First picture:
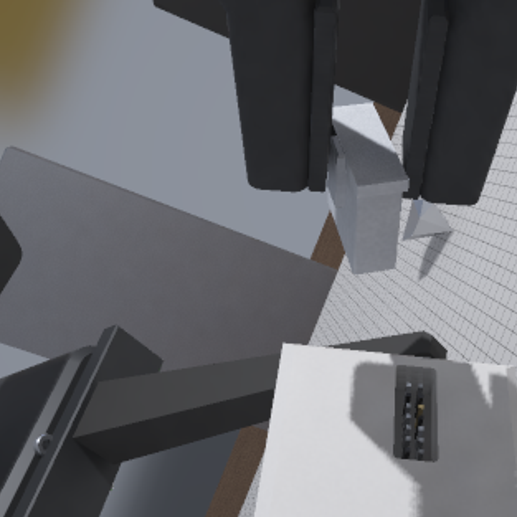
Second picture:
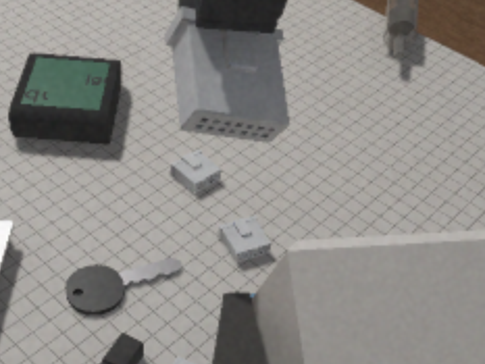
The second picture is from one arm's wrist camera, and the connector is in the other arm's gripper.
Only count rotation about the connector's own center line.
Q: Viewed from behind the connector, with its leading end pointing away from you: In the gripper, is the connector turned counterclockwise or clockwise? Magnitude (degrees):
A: Counterclockwise, 16.6°
